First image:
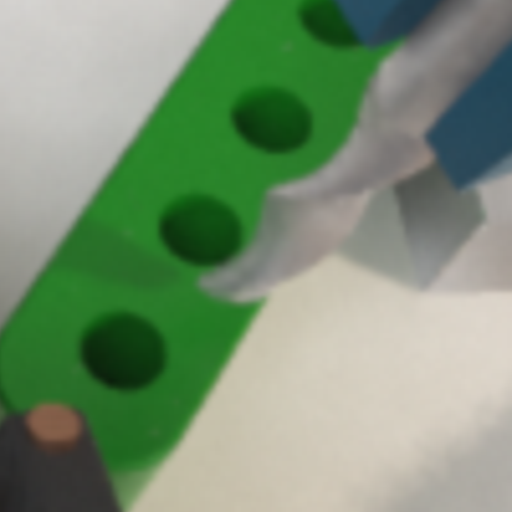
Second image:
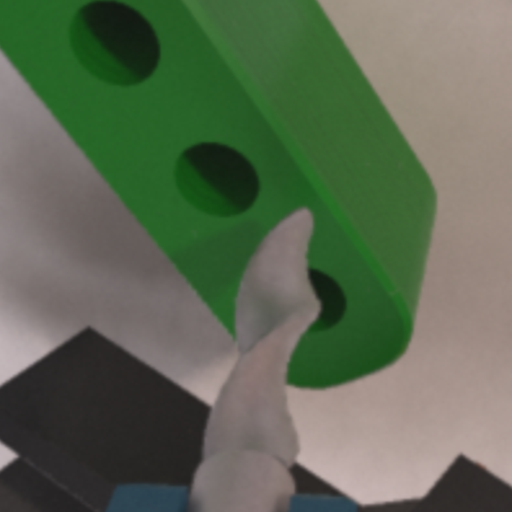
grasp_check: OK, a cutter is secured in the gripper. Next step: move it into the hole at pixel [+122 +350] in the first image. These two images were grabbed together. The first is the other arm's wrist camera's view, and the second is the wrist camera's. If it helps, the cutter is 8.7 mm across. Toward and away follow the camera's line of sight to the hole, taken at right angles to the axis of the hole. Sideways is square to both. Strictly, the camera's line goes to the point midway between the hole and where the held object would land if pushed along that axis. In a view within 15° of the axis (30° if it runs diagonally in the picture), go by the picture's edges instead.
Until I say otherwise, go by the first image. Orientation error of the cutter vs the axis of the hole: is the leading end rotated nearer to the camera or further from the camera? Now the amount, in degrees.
further, 1°
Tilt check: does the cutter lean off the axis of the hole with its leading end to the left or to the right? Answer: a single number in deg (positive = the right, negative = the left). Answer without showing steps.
-6
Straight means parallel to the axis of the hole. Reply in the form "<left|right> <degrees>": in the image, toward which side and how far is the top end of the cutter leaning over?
right 6
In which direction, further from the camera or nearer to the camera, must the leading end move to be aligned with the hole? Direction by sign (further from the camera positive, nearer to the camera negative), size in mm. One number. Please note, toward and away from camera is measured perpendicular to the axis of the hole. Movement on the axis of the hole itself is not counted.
-11.0
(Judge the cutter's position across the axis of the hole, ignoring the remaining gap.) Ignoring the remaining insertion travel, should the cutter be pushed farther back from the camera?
No.
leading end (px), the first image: [235, 284]
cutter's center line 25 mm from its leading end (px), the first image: [340, 181]
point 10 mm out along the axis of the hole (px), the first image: [144, 311]
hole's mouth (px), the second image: [306, 299]
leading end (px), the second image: [291, 238]
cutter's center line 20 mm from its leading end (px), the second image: [271, 345]
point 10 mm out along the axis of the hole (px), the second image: [290, 351]
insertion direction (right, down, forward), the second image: [0.13, -0.64, 0.76]
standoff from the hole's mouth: 5.7 mm
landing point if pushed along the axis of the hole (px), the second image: [300, 210]
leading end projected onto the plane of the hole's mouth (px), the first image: [220, 307]
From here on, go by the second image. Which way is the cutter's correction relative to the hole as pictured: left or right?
Right
